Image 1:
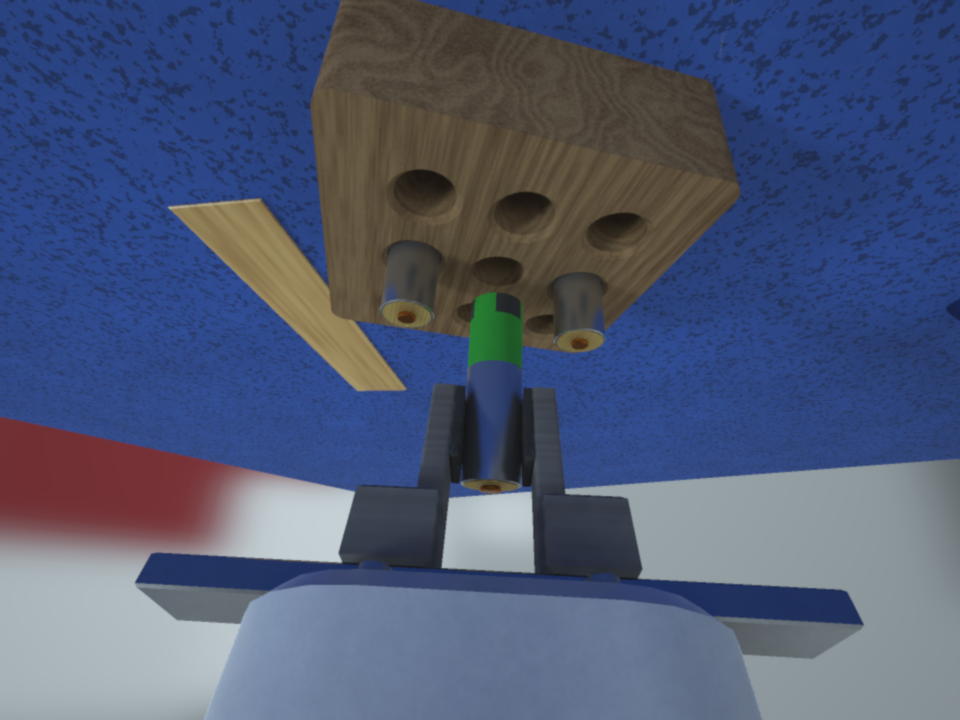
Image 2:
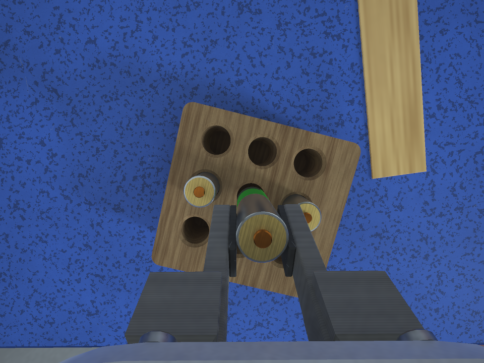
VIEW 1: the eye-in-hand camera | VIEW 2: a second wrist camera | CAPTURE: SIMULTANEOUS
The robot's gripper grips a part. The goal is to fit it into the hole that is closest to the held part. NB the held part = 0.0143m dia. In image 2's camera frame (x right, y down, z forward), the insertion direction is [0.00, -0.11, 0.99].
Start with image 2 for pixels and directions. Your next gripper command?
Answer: It's lined up and straight, so slide it straight in.
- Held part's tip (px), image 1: [497, 305]
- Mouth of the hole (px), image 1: [497, 275]
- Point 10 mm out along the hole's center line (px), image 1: [496, 305]
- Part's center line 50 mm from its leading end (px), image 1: [490, 486]
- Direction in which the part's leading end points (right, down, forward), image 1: [0.05, -0.90, 0.43]
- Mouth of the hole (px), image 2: [250, 197]
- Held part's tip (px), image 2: [252, 201]
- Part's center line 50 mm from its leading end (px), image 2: [262, 237]
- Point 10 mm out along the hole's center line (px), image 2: [252, 201]
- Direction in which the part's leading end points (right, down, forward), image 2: [0.00, -0.11, 0.99]
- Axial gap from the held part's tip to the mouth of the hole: 1.00 cm
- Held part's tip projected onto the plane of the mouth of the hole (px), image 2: [250, 197]
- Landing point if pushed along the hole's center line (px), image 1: [498, 276]
